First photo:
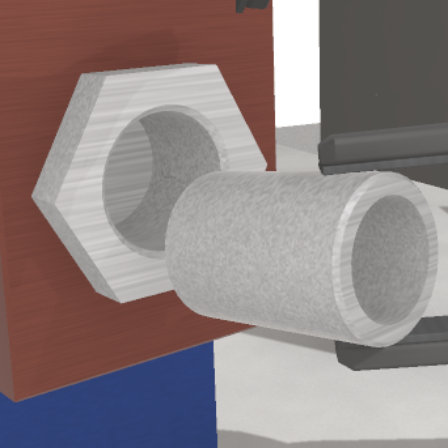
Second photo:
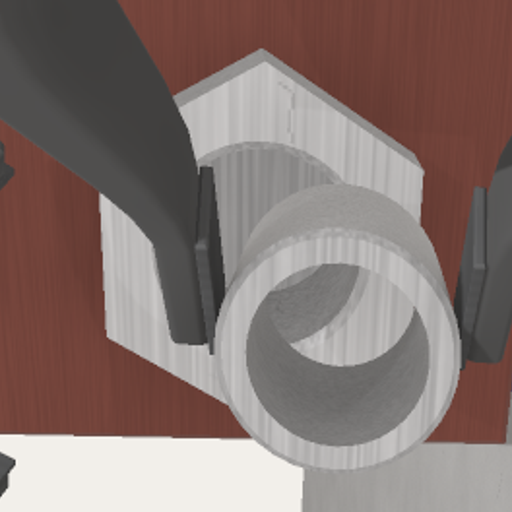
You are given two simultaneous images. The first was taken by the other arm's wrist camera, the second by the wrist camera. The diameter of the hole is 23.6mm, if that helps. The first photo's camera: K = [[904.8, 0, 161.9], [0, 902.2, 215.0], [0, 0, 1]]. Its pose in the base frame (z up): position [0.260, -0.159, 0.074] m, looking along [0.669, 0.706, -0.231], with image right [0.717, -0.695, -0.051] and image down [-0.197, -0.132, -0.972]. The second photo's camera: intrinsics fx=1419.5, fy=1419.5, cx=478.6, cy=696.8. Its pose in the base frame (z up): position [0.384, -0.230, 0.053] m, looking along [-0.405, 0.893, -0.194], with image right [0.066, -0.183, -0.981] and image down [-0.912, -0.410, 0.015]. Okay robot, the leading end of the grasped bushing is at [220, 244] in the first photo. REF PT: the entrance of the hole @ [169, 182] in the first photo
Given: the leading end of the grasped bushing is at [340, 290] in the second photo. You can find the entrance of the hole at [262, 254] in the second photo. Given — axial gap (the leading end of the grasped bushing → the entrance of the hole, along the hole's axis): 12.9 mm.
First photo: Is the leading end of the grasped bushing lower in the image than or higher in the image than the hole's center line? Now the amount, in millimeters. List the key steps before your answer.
Leading end at [220, 244], hole at [169, 182]
Gap along the axis ≈ 12.9 mm
Pushed straight in, it lands at [172, 229]
Its miss has a component of 44.6 px toward the bottom of the picture
Scale that way ≈ 5.99 px/mm
Offset = 44.6 / 5.99 = 7.4 mm
Answer: lower, 7.4 mm
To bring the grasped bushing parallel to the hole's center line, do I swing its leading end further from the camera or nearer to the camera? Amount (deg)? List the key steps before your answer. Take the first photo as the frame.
Leading end at [220, 244]
30 mm back along its center line: [381, 259]
If it were straight, that would be at [364, 287]
The difference has a component of 11.1 px further from the camera
At about 5.1 px/mm, that's 11.1 / 5.1 = 2.2 mm
Its back end leans asin(2.2 / 30) = 4° that way, so its leading end points nearer to the camera
Answer: further, 4 degrees
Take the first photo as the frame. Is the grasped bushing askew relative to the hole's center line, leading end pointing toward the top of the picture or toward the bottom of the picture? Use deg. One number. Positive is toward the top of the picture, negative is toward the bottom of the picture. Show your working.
Leading end at [220, 244]
30 mm back along its center line: [381, 259]
If it were straight, that would be at [364, 287]
The difference has a component of 31.9 px toward the top of the picture
At about 7.66 px/mm, that's 31.9 / 7.66 = 4.2 mm
Its back end leans asin(4.2 / 30) = 8° that way, so its leading end points toward the bottom of the picture
Answer: -8
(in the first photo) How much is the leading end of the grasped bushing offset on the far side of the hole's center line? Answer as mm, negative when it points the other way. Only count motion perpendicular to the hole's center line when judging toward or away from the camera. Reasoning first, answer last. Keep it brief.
The first photo: leading end at [220, 244], hole at [169, 182]
The second photo: leading end at [340, 290], hole at [262, 254]
Let g be the gap along the axis, d the offset away from the first photo's camera, and s the offset downward in the first photo
s ≈ 7.5 mm
In the first photo it looks 9.9 mm out along the axis: 0.59 g + 0.81 d - 0.03 s = 9.9
In the second photo it looks 4.8 mm out along the axis: 0.29 g - 0.82 d + 0.5 s = 4.8
Solving: g = 12.7 mm, d = 3.2 mm
Answer: 3.2
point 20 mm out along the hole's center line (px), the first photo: [247, 200]
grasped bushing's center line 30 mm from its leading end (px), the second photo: [338, 353]
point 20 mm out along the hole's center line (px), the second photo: [271, 310]
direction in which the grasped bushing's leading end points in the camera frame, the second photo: [-0.08, -0.45, 0.89]
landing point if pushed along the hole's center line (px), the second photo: [331, 256]
